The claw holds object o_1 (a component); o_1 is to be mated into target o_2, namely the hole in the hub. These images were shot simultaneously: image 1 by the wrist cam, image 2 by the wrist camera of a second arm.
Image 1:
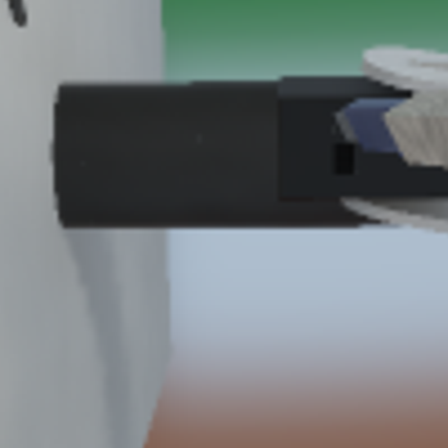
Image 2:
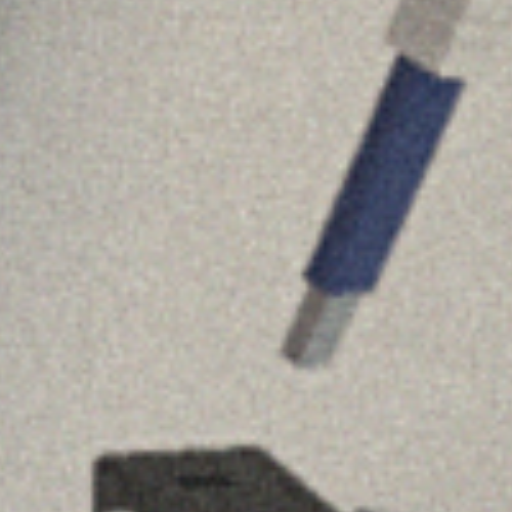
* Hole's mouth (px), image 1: (343,158)
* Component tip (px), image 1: (347,123)
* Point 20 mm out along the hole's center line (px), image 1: (345,196)
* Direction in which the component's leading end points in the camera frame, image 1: [-0.27, 0.14, 0.95]
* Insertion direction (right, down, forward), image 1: [0.01, -0.12, 0.99]
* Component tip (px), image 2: (303,360)
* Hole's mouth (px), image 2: (203,481)
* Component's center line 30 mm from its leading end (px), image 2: (429,72)
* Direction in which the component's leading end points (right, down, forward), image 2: [-0.29, 0.84, 0.45]
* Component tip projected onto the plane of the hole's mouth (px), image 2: (295,477)
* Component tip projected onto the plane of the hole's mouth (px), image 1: (346,105)
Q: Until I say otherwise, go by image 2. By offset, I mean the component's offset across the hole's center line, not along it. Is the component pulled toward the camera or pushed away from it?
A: pushed
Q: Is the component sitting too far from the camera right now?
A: Yes
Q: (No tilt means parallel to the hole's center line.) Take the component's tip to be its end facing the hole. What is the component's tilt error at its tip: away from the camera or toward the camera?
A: The tip is off by 11° away from the camera.
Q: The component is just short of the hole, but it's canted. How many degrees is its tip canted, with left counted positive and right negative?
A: +19°
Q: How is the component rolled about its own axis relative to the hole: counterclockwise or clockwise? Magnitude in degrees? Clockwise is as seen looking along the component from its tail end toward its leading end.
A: Unclear from this view: probably between 9 degrees counterclockwise and 46 degrees counterclockwise. I'd look again from closer, or from another side.
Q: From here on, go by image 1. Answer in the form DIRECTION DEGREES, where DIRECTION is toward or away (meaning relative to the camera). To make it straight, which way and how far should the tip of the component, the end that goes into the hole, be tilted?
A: toward 14
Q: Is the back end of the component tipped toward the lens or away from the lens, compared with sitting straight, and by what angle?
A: Toward the lens, 14°
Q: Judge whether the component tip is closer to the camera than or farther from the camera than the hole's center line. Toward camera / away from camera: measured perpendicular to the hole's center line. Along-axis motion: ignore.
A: Closer
